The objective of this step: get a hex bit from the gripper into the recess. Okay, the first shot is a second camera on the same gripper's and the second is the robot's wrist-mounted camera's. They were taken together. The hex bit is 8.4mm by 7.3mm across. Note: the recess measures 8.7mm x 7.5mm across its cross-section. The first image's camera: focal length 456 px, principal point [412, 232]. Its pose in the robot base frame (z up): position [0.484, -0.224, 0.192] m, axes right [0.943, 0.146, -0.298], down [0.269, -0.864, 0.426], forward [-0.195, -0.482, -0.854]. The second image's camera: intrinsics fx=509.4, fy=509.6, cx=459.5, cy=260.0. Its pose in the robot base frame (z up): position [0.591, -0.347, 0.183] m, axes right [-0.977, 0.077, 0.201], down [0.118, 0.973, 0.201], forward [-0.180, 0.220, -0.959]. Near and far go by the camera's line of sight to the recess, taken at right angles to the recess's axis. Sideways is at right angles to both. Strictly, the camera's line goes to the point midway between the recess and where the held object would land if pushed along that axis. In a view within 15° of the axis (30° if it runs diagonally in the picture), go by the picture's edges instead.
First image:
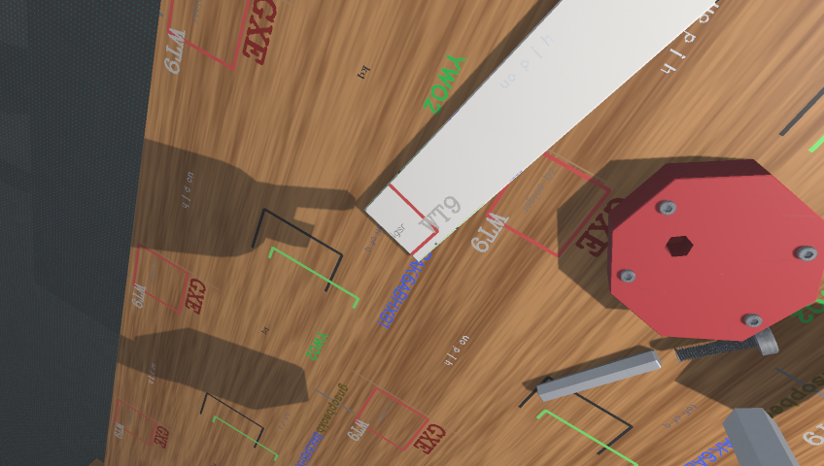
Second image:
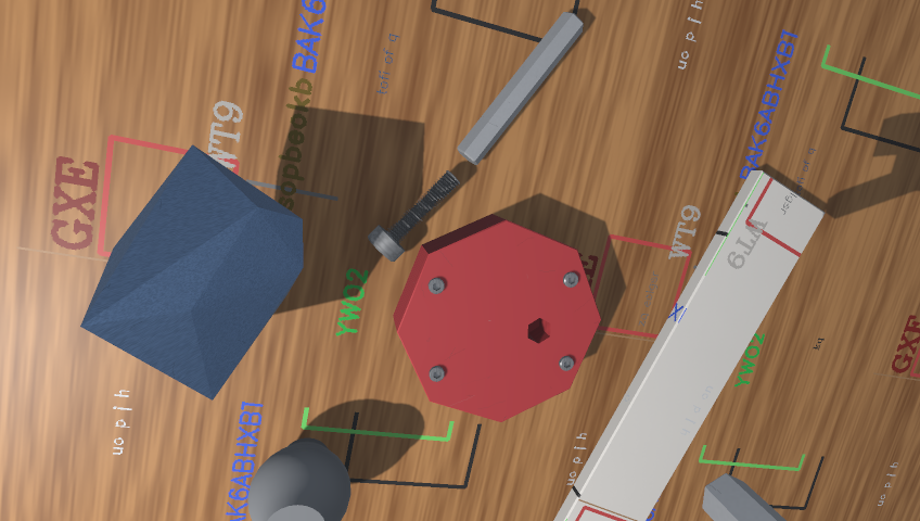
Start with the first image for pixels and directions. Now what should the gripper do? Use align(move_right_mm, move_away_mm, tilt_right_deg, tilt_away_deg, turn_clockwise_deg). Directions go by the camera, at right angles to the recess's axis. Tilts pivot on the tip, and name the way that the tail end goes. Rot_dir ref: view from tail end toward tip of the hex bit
align(1.4, 4.1, -2, 0, 1)
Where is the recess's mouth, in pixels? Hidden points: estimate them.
[678, 246]
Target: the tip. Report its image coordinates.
[747, 421]
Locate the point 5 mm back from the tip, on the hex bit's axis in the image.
[758, 442]
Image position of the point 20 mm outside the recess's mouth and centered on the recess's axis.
[692, 276]
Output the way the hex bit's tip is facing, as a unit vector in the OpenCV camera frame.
[0.27, -0.41, 0.87]
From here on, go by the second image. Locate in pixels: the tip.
[721, 492]
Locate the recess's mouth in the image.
[539, 330]
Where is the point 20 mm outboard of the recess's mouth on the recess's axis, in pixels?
[564, 354]
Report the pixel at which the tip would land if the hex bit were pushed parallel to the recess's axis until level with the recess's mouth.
[550, 335]
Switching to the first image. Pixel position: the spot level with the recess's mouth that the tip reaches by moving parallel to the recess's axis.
[669, 237]
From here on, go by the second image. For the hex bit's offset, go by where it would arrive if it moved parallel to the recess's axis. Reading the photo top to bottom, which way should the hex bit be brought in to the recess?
Toward the top
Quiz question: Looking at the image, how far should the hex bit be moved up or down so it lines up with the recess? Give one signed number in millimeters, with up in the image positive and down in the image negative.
+2.0 mm
